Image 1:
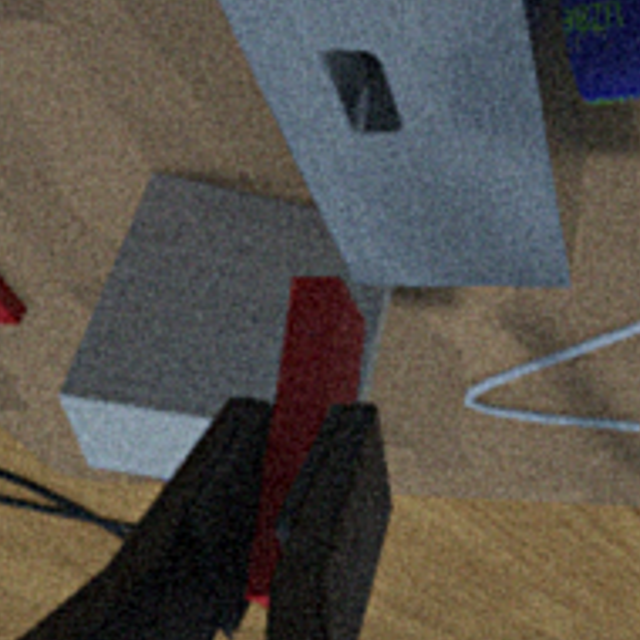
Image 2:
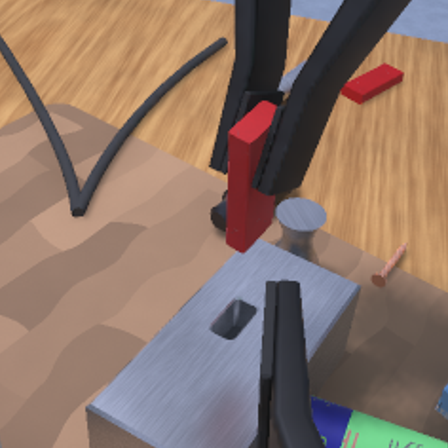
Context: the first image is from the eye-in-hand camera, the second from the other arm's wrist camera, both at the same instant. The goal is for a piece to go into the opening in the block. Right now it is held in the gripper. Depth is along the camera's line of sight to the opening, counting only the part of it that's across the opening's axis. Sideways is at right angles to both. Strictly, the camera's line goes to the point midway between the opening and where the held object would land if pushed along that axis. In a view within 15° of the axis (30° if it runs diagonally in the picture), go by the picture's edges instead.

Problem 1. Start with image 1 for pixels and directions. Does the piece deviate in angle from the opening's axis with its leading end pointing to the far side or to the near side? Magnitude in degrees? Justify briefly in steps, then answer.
If it were straight, the piece would be seen about 57° from end-on
It's seen about 64° from end-on
Its rear end leans 64 - 57 = 7° to the far side, so its leading end points to the near side
So: Near side, 7°
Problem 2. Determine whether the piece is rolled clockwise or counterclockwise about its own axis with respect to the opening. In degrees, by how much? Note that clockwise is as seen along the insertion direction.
Clockwise, 4°
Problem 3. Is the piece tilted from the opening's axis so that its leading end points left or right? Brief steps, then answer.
Leading end at (331, 301)
20 mm back along its center line: (314, 428)
If it were straight, that would be at (299, 418)
The difference has a component of 17.4 px right
At about 7.62 px/mm, that's 17.4 / 7.62 = 2.3 mm
Its rear end leans asin(2.3 / 20) = 7° that way, so its leading end points left
So: Left
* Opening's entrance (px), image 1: (363, 96)
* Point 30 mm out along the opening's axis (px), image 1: (324, 232)
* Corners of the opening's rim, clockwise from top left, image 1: (319, 52), (375, 53), (403, 135), (352, 134)
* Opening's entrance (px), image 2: (234, 317)
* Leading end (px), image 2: (249, 232)
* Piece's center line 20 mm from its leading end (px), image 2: (252, 187)
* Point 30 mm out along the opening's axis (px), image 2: (241, 253)
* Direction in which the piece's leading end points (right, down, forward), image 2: [-0.10, 0.62, 0.78]
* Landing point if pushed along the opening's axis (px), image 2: (239, 324)
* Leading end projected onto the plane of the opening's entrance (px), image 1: (383, 103)
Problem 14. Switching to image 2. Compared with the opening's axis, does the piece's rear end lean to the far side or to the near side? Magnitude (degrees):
Near side, 9°
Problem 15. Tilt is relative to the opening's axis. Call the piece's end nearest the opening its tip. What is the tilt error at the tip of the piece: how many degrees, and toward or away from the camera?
9° away from the camera
